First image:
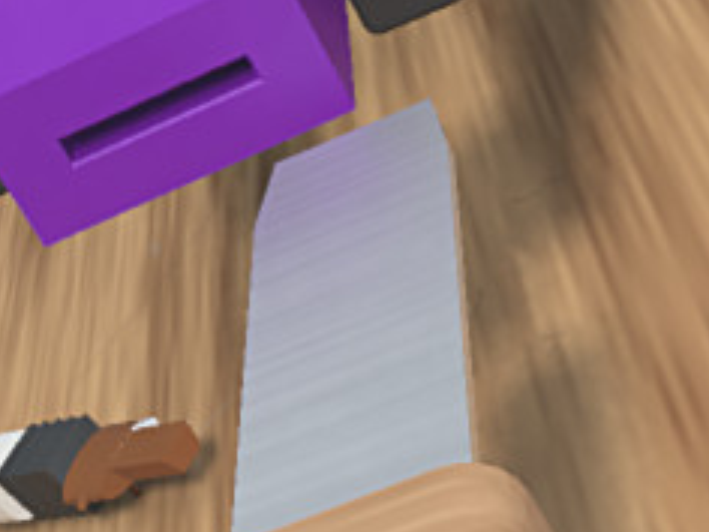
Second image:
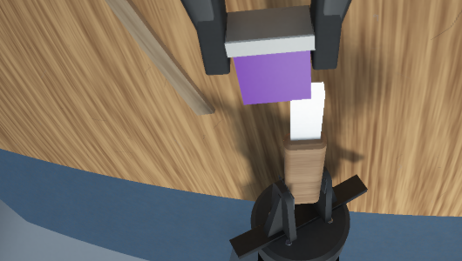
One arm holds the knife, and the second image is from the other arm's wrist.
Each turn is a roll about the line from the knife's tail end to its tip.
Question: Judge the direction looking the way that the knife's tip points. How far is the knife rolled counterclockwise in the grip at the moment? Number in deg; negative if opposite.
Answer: +26

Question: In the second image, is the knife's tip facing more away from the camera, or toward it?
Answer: toward

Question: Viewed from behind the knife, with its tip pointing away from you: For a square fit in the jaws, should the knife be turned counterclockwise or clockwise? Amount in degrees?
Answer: clockwise, 26 deg

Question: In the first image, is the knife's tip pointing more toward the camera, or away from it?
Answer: away
